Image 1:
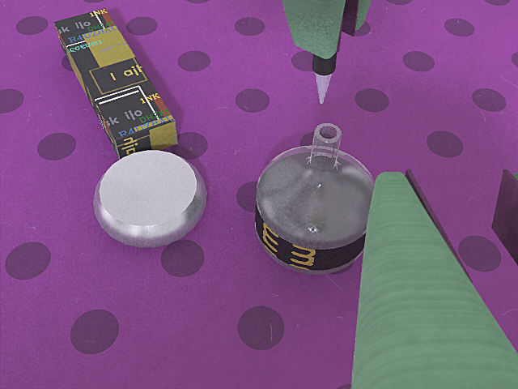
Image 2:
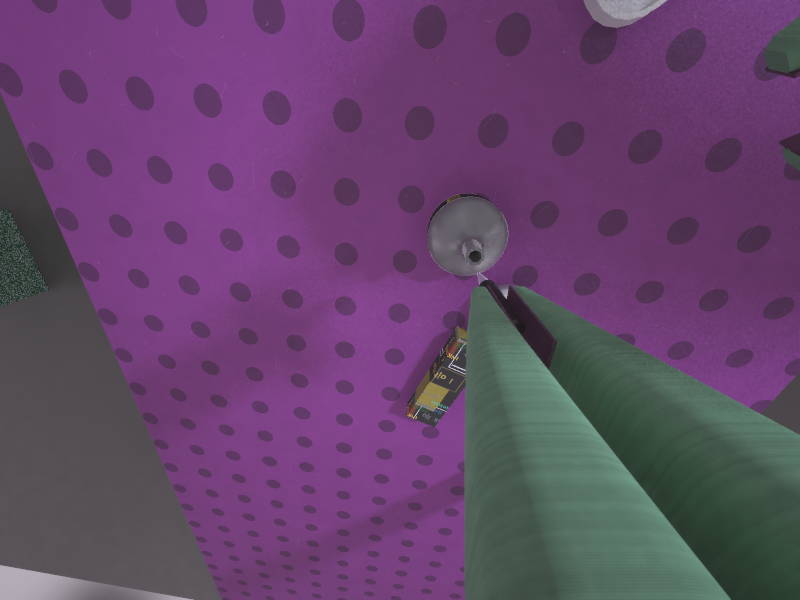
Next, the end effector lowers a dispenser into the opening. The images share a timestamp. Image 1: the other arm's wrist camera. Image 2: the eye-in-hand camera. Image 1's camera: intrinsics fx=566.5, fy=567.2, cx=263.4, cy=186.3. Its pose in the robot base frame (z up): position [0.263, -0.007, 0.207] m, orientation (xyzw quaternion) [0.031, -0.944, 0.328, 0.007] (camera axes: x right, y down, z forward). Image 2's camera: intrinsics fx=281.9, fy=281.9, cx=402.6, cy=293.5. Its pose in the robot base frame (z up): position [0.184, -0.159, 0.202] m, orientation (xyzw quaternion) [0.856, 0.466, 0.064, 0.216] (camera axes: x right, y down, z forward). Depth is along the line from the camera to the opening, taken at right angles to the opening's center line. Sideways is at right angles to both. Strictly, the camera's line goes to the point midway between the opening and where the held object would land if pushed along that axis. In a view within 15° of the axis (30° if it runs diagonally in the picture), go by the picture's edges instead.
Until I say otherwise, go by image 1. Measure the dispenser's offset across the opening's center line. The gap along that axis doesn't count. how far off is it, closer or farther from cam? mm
farther, 1.9 mm
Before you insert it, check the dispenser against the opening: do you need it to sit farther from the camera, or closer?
Closer
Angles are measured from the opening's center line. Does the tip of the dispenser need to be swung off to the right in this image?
No.
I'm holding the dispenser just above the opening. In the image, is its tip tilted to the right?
Yes
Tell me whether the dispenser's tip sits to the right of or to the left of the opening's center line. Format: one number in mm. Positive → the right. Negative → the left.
-4.5
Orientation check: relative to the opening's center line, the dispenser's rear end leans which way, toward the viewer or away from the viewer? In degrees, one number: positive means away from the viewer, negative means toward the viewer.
-4
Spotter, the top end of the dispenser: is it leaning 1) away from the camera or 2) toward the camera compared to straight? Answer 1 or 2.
2
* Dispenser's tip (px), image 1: [321, 102]
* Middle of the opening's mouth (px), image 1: [328, 132]
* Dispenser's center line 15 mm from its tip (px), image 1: [323, 73]
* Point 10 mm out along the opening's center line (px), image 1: [331, 114]
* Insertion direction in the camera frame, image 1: [-0.03, 0.62, 0.79]
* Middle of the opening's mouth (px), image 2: [475, 256]
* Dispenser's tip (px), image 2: [478, 273]
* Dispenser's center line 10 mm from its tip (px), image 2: [482, 280]
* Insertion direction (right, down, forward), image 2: [0.09, -0.43, 0.90]
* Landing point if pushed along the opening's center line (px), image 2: [474, 264]
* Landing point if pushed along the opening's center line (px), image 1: [317, 127]
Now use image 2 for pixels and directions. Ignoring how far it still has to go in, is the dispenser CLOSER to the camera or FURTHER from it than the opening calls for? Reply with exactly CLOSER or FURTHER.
FURTHER
